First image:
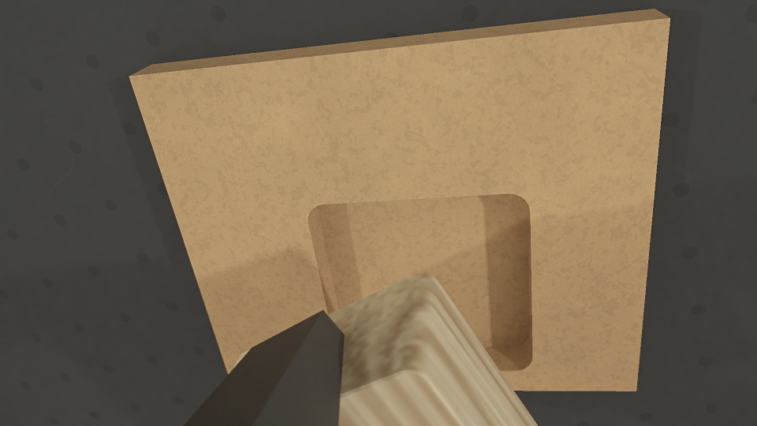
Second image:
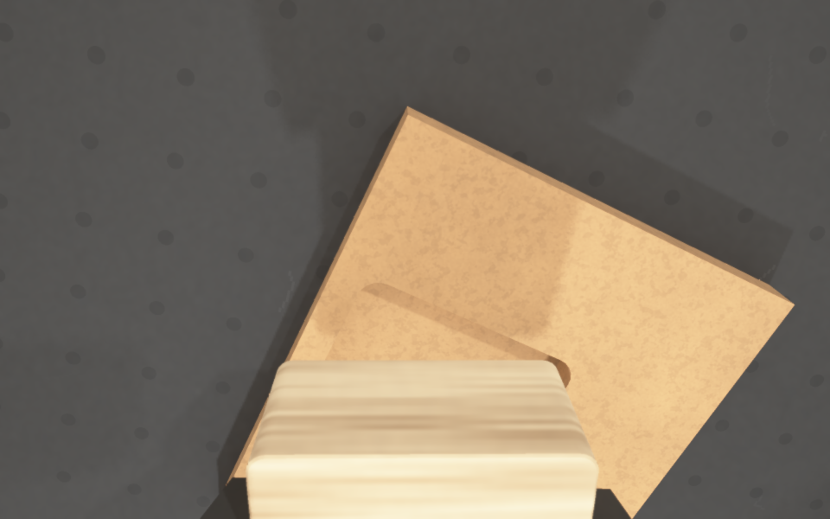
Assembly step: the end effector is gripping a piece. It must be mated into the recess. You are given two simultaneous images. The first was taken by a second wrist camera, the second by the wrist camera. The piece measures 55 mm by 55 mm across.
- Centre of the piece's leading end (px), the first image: (389, 396)
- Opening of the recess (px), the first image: (424, 292)
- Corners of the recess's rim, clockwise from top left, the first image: (304, 205), (529, 192), (533, 371), (340, 371)
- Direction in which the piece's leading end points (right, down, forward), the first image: [0.14, -0.47, 0.87]
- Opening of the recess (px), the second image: (423, 415)
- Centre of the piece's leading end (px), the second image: (416, 474)
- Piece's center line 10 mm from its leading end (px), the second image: (417, 508)
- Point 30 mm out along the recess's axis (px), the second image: (428, 495)
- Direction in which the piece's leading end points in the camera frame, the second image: [-0.02, -0.37, 0.93]
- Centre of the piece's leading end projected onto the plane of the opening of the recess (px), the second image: (412, 386)
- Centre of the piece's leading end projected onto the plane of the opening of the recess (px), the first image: (403, 310)
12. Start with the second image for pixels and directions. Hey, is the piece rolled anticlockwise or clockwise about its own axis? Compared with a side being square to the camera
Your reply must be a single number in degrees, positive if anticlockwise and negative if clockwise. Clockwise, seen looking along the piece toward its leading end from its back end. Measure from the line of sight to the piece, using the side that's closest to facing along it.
-3
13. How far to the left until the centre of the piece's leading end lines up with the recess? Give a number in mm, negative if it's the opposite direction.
-2.3
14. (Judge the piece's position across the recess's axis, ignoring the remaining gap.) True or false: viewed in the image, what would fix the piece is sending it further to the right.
True
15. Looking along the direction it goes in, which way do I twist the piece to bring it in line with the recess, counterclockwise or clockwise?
Twist it 25° clockwise.
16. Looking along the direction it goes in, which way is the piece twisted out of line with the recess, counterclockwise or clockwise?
It's twisted 25° counterclockwise out of line.
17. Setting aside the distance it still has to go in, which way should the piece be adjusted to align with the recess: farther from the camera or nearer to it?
Farther
